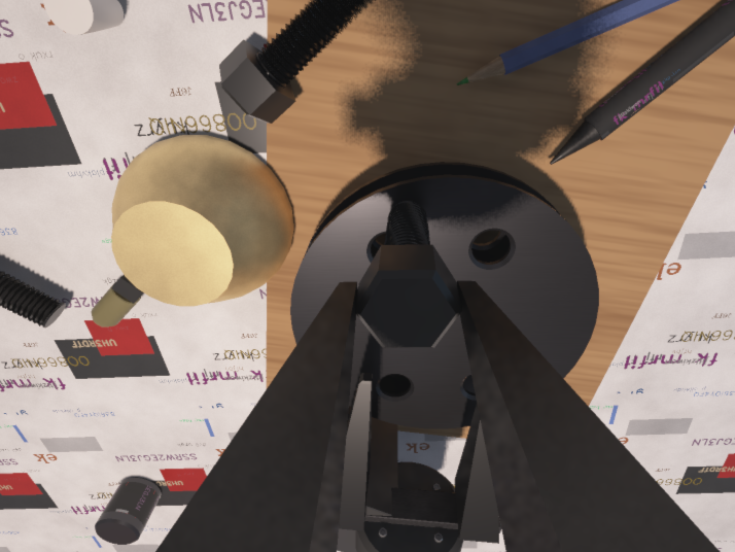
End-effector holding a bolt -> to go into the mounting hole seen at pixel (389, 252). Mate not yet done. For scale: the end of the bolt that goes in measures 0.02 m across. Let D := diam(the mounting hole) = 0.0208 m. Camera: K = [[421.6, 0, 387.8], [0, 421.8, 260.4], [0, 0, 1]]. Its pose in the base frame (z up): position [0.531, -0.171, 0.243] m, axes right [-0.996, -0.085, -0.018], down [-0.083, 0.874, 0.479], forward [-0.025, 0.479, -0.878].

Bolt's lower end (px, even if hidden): (407, 218)
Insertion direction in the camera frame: [0.02, -0.48, 0.88]
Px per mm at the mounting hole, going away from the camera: 1.7
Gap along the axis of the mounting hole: 7.7 mm
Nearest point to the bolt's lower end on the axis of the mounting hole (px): (389, 258)
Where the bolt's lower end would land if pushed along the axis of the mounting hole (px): (407, 213)

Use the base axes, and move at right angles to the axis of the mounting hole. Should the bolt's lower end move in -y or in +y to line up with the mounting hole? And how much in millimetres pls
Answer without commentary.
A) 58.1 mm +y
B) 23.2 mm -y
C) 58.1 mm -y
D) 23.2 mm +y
D

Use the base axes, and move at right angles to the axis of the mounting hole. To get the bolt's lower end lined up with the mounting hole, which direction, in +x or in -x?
+x

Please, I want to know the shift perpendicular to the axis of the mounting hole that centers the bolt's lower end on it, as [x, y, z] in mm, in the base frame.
[6.9, 23.2, 0.0]

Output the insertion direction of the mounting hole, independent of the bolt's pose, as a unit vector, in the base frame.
[0.00, 0.00, -1.00]

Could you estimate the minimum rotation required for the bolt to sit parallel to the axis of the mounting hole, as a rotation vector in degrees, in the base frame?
[0, -1, 0]

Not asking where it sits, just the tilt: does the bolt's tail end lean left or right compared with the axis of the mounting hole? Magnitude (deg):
1° left

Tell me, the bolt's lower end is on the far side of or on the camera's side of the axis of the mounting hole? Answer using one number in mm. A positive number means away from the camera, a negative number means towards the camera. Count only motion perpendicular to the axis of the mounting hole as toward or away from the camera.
-22.3

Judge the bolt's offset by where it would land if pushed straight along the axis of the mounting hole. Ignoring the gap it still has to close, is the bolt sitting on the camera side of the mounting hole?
Yes

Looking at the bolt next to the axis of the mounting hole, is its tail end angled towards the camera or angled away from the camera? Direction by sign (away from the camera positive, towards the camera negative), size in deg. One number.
0
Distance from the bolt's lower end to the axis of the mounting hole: 24.2 mm
